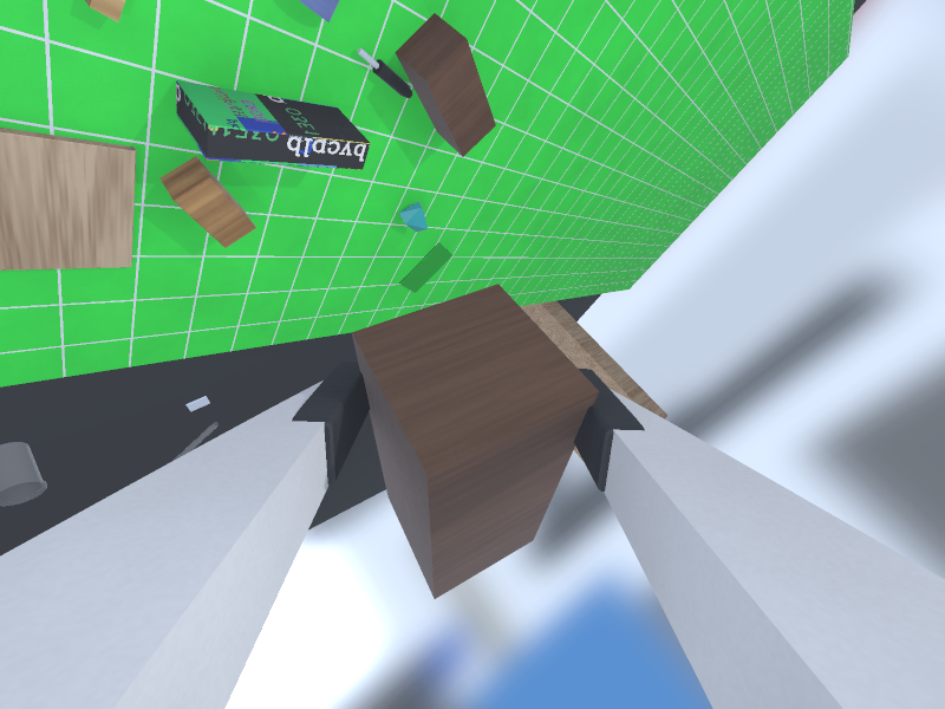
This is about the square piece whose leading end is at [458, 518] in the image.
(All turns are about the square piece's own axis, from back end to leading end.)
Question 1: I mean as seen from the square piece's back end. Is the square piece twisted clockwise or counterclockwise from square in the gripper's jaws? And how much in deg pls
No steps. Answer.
29.4 degrees counterclockwise
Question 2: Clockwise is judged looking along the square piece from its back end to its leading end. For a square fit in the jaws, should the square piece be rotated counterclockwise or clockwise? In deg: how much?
29.4 degrees clockwise
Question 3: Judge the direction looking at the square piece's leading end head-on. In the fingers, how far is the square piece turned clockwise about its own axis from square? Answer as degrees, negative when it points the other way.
29.4
